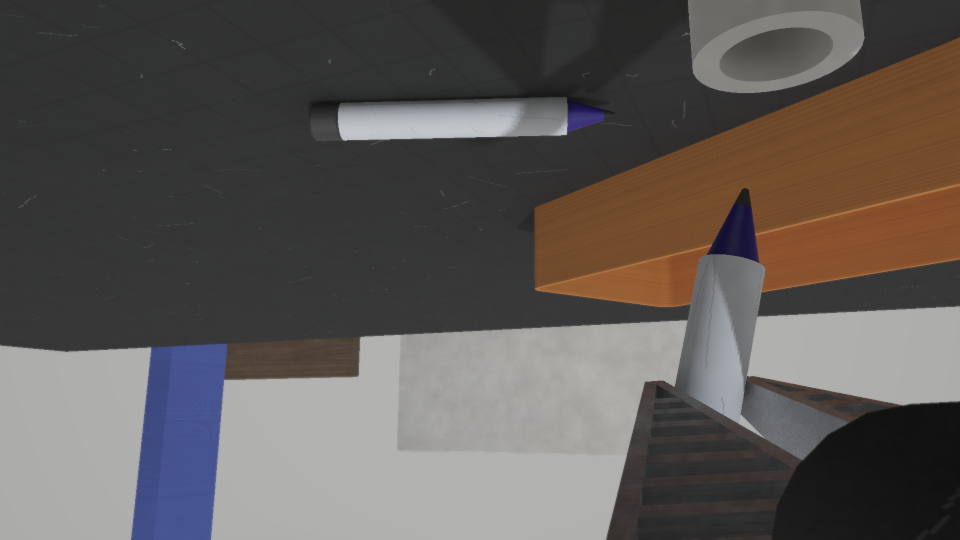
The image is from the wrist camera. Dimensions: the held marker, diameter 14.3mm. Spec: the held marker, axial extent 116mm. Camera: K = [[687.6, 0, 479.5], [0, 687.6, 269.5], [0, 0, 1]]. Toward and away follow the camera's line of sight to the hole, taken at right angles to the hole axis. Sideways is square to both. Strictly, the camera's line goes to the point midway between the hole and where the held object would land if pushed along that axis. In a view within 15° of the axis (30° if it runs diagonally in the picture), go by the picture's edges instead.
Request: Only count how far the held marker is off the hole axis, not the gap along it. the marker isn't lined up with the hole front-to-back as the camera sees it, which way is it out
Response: back, away from the camera
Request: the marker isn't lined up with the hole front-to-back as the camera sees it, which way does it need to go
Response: forward, toward the camera
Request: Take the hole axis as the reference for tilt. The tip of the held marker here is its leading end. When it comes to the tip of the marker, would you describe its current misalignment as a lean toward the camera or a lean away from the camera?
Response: Away
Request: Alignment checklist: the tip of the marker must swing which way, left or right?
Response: left
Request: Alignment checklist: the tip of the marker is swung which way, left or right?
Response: right
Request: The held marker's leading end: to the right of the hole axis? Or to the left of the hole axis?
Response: Left
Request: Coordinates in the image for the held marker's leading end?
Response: (745, 189)
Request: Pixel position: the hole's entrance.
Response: (774, 56)
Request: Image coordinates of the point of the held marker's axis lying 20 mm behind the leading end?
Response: (730, 270)
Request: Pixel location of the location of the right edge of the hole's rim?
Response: (833, 45)
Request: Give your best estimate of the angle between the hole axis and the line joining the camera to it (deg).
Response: 63
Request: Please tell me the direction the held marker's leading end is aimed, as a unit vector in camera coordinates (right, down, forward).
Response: [0.25, -0.95, 0.21]
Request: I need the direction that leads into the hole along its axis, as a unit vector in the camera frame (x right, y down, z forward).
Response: [0.00, -0.98, 0.21]
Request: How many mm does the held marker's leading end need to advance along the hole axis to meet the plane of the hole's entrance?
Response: 11.2 mm
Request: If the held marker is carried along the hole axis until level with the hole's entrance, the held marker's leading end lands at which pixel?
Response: (741, 144)
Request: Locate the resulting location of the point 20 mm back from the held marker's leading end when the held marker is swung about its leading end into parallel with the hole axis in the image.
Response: (752, 273)
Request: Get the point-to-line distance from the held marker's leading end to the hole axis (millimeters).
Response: 41.1
